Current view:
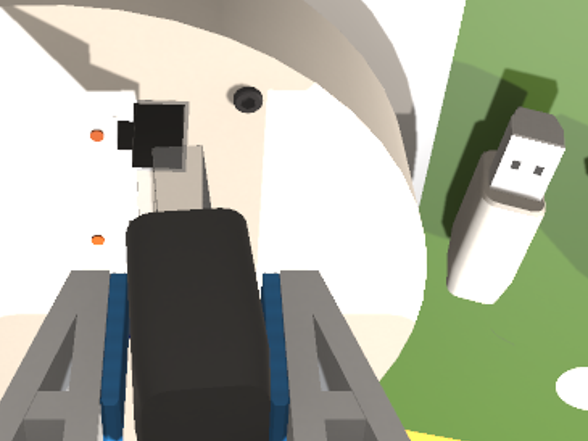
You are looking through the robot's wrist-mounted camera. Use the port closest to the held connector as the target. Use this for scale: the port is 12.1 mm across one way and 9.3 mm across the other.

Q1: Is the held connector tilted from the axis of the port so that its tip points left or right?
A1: Left

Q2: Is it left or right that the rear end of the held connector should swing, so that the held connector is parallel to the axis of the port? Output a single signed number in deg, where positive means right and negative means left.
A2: -5

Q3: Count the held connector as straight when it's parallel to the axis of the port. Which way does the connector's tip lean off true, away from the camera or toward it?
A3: Away

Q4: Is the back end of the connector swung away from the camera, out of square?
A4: No

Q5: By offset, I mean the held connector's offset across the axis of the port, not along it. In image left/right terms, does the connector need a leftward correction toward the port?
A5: Yes

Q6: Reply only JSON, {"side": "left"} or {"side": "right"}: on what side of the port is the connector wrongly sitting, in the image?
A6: {"side": "right"}
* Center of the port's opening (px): [157, 136]
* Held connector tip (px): [177, 178]
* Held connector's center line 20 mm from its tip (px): [190, 290]
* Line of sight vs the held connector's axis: 41°
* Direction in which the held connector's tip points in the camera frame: [-0.09, -0.52, 0.85]
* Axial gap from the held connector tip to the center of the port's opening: 8.6 mm
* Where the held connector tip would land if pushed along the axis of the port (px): [178, 135]
